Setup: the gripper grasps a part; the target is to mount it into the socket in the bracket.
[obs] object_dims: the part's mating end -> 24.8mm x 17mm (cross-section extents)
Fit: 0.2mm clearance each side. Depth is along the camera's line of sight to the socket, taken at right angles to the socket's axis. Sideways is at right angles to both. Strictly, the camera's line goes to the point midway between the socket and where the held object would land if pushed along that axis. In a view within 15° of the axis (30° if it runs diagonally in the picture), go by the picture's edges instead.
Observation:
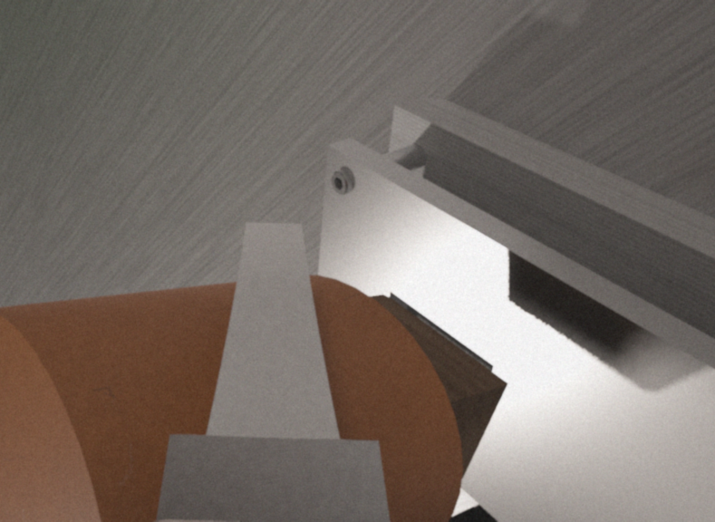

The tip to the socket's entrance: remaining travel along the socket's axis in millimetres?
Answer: 16.3 mm
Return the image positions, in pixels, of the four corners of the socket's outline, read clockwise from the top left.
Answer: (390, 290), (494, 365), (475, 436), (380, 358)
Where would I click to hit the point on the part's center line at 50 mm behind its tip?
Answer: (145, 455)
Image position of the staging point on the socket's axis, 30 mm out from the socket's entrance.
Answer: (304, 430)
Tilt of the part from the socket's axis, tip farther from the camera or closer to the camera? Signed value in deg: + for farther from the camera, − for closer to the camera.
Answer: 14
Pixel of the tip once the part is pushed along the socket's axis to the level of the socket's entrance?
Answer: (496, 342)
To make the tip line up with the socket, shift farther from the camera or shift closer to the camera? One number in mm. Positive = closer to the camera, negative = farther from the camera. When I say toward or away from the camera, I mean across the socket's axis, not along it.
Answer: -17.9
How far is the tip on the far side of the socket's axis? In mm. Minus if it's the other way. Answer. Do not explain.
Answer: -17.9
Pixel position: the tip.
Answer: (426, 381)
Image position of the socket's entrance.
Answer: (431, 361)
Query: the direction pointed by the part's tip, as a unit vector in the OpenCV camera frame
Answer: [0.78, -0.07, 0.62]
